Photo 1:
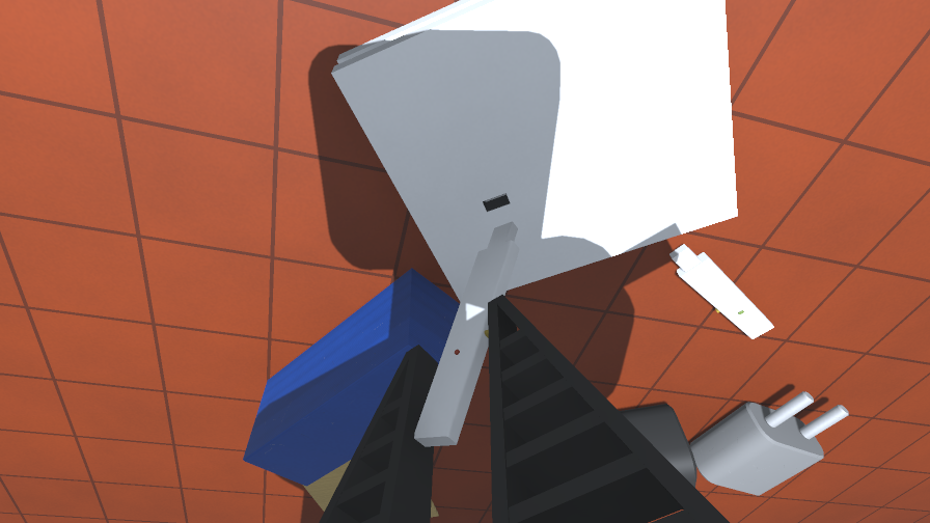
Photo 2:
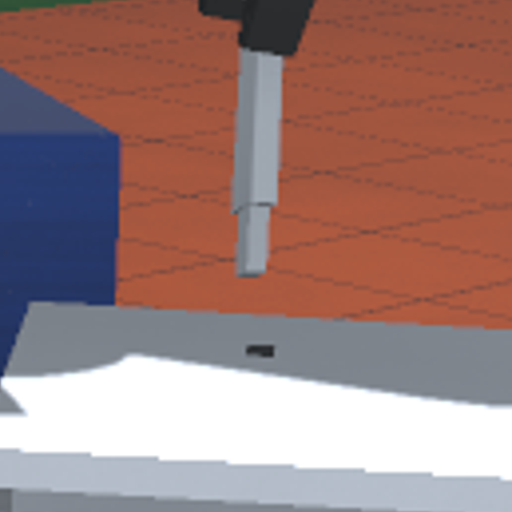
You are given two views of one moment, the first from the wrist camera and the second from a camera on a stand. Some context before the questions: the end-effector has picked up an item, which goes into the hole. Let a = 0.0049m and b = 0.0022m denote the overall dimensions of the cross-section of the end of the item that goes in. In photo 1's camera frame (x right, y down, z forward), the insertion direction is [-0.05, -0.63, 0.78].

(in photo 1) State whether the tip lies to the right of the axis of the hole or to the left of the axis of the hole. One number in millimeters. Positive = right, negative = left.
1.1

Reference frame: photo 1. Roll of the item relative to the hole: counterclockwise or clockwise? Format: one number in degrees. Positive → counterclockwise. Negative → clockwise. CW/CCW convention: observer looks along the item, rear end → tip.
15

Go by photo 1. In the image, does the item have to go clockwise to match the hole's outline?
Yes.

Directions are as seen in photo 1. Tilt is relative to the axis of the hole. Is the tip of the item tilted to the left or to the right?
The tip is tilted to the right.

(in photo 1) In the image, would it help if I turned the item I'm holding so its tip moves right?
No

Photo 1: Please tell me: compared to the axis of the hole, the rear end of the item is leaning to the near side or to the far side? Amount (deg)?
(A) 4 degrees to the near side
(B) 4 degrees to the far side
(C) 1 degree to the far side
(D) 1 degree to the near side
B

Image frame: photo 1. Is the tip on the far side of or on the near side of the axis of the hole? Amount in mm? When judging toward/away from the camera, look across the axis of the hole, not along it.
far side, 1.3 mm
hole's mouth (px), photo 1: (496, 202)
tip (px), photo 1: (506, 227)
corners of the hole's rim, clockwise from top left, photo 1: (482, 201), (505, 193), (509, 203), (487, 211)
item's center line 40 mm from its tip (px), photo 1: (452, 387)
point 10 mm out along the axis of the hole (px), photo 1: (500, 227)
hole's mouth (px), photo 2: (260, 350)
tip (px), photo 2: (250, 274)
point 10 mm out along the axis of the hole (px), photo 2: (265, 261)
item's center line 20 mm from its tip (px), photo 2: (259, 94)
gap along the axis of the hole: 8.6 mm
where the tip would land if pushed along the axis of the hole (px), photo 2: (247, 351)
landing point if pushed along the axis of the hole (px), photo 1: (502, 206)

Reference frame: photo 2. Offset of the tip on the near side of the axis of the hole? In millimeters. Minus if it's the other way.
0.9
